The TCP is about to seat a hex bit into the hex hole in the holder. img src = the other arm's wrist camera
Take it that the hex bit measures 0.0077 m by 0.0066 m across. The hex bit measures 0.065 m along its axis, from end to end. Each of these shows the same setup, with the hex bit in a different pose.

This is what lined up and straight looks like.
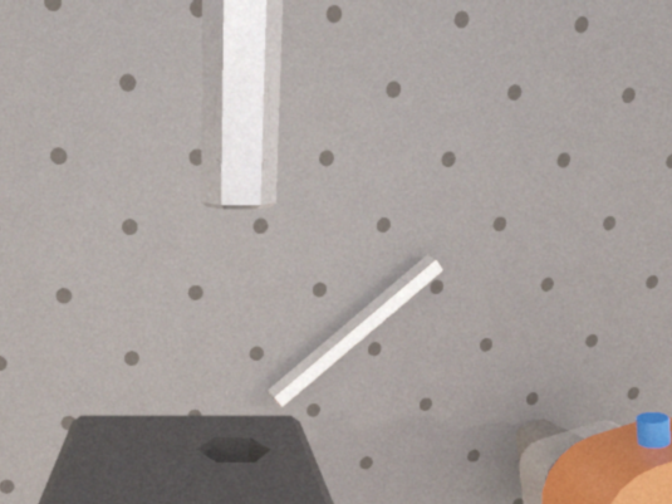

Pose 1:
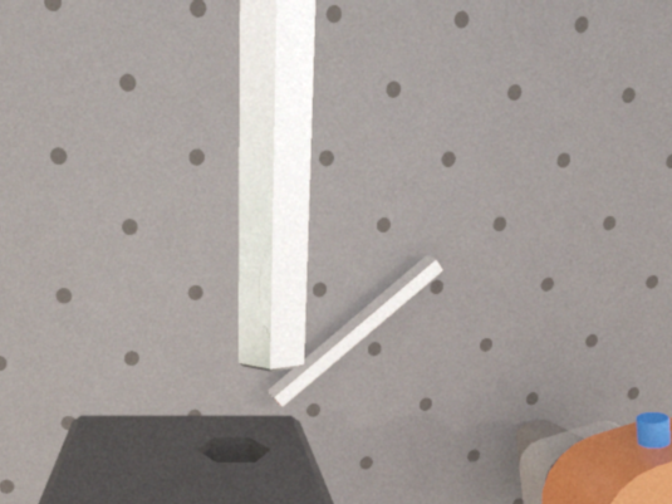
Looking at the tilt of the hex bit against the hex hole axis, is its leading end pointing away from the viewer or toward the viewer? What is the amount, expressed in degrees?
0°
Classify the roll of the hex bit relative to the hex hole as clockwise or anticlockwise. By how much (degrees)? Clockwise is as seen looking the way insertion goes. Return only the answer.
Anticlockwise, 23°
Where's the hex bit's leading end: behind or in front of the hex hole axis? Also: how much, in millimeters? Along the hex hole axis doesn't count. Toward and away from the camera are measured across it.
In front, 2.6 mm
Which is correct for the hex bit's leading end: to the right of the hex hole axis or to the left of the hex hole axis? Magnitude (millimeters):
Right, 3.8 mm
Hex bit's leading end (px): (271, 362)

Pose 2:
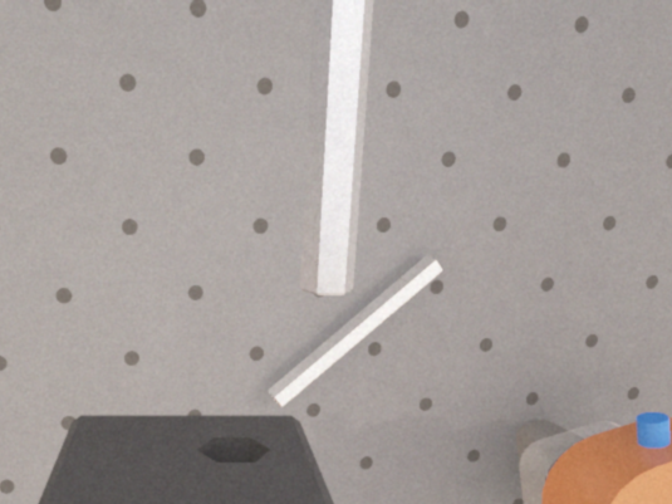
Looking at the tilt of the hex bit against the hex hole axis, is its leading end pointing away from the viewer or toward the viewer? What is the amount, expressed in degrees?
Away, 2°
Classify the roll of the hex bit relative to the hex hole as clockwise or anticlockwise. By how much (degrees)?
0°
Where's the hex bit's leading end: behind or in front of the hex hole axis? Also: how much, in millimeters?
Behind, 30.2 mm
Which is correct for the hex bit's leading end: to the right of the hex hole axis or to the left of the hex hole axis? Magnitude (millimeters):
Right, 10.9 mm
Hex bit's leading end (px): (326, 291)

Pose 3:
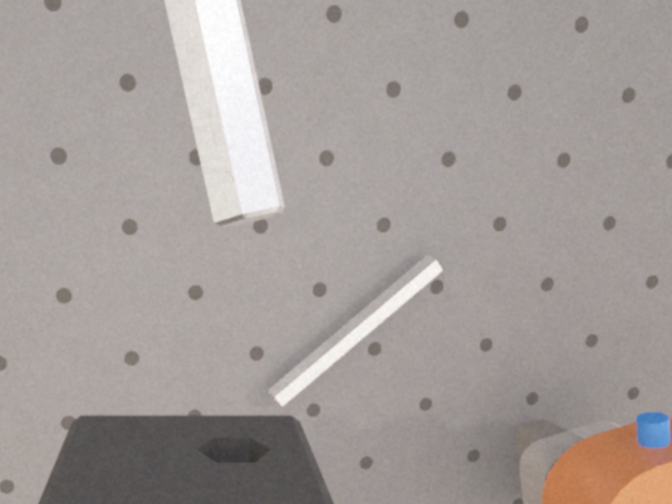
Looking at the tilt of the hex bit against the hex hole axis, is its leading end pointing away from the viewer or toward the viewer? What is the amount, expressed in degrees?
Toward, 10°
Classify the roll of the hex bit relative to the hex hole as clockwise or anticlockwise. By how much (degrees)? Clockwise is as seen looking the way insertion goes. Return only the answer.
Anticlockwise, 15°
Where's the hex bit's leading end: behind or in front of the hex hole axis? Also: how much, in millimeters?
In front, 2.1 mm
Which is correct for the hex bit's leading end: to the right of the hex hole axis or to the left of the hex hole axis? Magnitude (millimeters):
Right, 1.3 mm
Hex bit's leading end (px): (250, 219)

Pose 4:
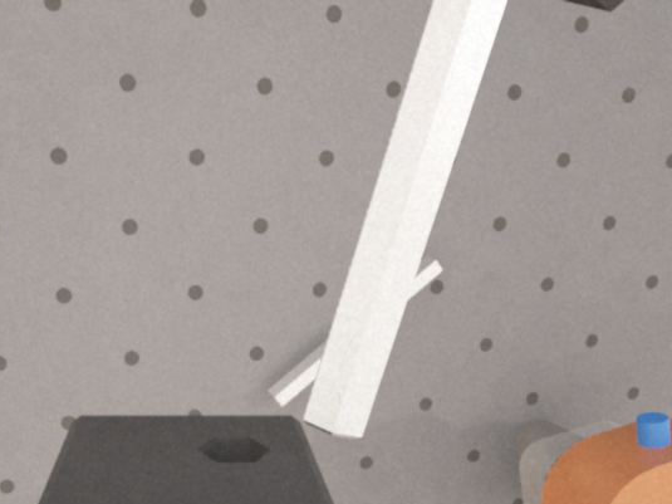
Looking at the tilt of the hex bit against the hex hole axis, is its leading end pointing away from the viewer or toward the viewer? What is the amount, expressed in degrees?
Toward, 6°
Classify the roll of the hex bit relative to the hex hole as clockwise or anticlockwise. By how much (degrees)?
Anticlockwise, 19°
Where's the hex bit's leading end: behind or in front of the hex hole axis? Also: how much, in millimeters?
Behind, 2.7 mm
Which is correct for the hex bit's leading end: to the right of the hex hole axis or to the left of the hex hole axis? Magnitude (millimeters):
Right, 10.9 mm
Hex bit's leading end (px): (331, 427)

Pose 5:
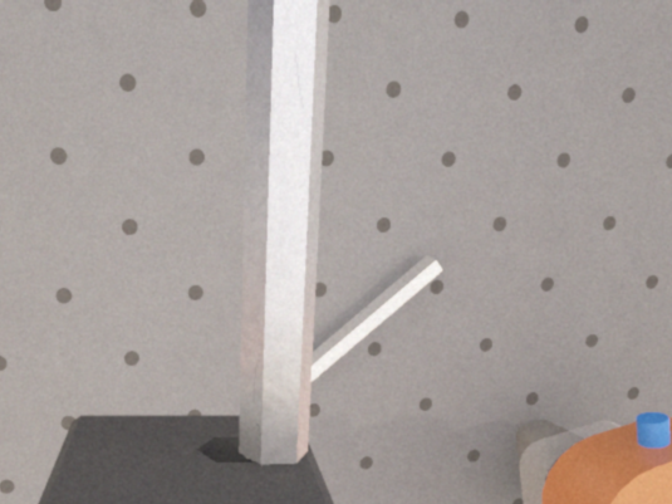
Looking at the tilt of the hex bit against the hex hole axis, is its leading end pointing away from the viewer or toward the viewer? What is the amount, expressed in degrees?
0°
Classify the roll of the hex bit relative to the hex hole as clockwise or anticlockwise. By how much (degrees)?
Anticlockwise, 3°
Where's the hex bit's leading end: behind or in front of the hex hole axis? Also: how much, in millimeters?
In front, 1.7 mm
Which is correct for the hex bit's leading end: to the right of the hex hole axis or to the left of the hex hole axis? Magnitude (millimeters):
Right, 4.4 mm
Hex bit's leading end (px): (273, 455)

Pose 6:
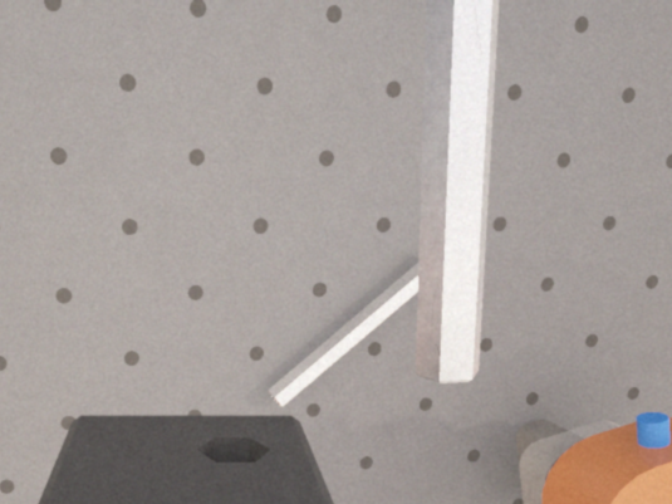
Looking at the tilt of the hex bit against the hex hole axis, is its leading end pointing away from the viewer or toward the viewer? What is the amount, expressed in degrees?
Away, 1°
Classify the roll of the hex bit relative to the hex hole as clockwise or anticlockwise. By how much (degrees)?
Clockwise, 1°
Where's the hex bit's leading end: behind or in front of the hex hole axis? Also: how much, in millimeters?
Behind, 14.7 mm
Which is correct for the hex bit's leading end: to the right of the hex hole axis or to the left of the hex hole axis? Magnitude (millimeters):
Right, 23.9 mm
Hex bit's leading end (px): (446, 375)
